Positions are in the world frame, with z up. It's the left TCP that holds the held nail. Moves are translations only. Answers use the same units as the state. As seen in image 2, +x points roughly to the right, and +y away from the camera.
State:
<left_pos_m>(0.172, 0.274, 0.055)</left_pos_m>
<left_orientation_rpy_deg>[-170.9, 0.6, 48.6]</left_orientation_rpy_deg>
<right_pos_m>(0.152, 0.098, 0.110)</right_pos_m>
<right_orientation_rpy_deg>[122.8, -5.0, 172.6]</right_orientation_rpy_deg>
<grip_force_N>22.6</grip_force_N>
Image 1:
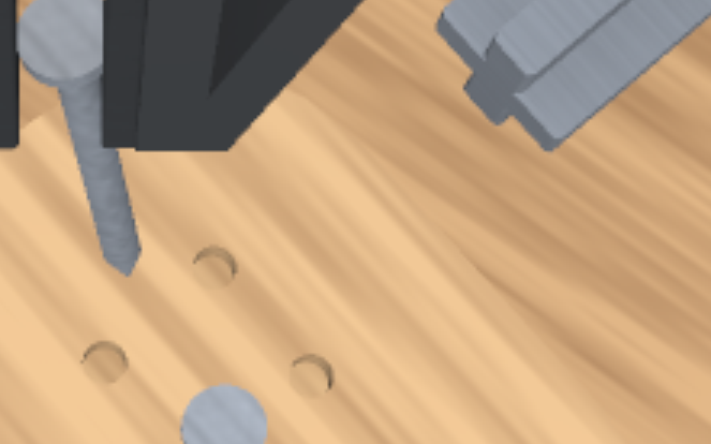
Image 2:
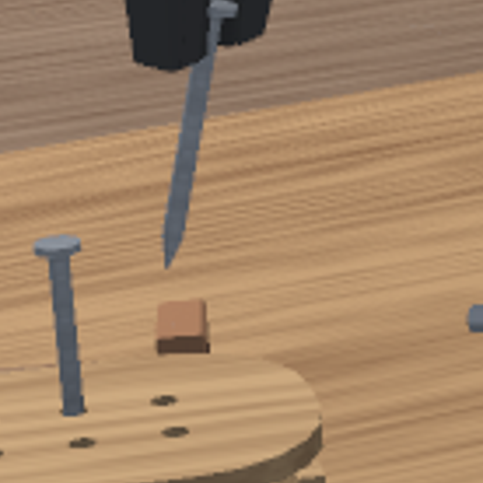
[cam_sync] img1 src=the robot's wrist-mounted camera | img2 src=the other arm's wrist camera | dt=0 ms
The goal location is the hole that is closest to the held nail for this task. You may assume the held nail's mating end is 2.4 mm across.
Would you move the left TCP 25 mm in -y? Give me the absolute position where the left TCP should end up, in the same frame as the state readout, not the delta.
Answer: (0.172, 0.249, 0.055)
